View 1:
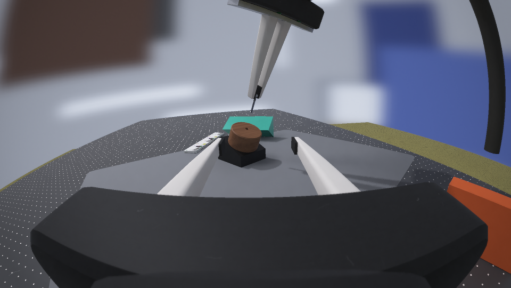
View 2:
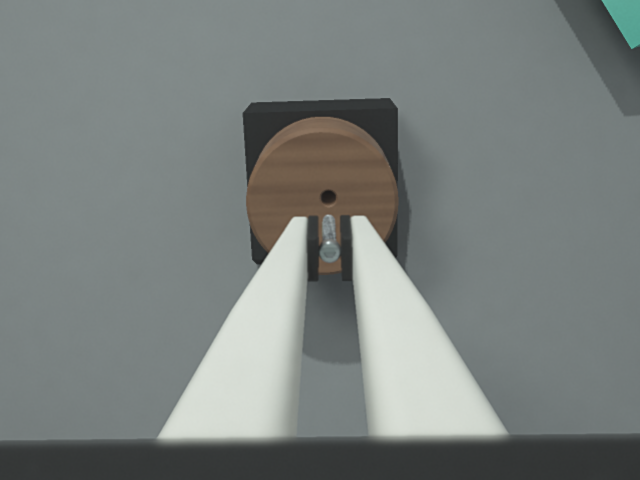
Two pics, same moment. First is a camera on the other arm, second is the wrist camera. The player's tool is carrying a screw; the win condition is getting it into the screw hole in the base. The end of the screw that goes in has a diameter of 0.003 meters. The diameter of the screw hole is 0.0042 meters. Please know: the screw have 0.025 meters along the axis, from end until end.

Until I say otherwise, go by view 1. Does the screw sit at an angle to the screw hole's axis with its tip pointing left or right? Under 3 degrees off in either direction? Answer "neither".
neither
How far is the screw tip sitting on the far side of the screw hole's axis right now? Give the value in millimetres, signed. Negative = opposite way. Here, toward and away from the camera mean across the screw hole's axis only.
0
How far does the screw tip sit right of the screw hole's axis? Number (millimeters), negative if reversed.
0
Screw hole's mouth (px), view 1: (247, 128)
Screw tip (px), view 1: (251, 112)
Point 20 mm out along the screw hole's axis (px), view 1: (250, 115)
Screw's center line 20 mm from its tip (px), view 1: (255, 98)
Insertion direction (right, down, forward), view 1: [-0.26, 0.81, 0.53]
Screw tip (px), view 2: (328, 220)
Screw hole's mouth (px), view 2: (328, 198)
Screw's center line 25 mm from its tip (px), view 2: (329, 252)
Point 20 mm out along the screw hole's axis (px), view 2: (328, 218)
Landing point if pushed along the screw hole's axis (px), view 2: (328, 196)
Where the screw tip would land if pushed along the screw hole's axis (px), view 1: (246, 128)
